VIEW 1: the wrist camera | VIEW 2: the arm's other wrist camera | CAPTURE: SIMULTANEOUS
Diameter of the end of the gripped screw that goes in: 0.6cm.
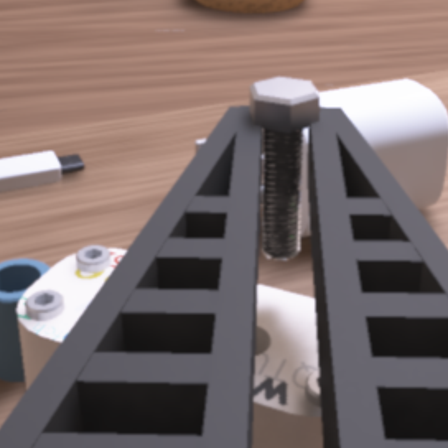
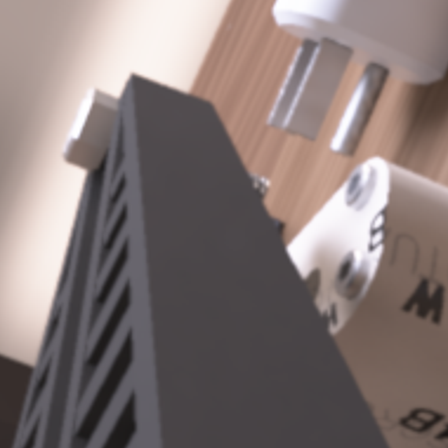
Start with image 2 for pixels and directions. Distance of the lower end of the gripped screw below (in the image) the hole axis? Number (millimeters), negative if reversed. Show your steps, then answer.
Tip at (260, 199), hole at (307, 294)
Gap along the axis ≈ 8.9 mm
Pushed straight in, it lands at (319, 223)
Its miss has a component of 70.3 px toward the top of the picture
Scale that way ≈ 7.47 px/mm
Offset = 70.3 / 7.47 = 9.4 mm
Final answer: -9.4
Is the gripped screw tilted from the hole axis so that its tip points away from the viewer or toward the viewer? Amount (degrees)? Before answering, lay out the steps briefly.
If it were straight, the gripped screw would be seen about 75° from end-on
It's seen about 77° from end-on
Its back end leans 77 - 75 = 2° away from the viewer, so its tip points toward the viewer
Final answer: 2° toward
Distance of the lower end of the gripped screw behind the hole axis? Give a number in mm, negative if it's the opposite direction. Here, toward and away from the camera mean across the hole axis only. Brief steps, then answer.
Image 2: tip at (260, 199), hole at (307, 294)
Image 1: tip at (280, 251), hole at (245, 340)
Let g be the gap along the axis, d the offset away from image 2's camera, and s the offset downward in image 2
s ≈ -9.4 mm
In image 2 it looks 10.5 mm out along the axis: 0.95 g + 0.32 d + 0.01 s = 10.5
In image 1 it looks 5.0 mm across the axis (right is positive): -0.48 d - 0.87 s = 5.0
Solving: g = 8.9 mm, d = 6.6 mm
Final answer: 6.6
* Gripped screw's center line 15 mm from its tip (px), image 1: (282, 163)
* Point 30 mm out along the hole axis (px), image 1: (250, 158)
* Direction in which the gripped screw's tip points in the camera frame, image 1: [-0.01, 0.92, 0.39]
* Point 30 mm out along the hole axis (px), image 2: (95, 209)
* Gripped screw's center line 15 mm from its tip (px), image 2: (158, 157)
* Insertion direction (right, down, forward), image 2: [0.91, 0.38, 0.16]
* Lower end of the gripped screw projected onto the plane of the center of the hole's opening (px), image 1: (278, 298)
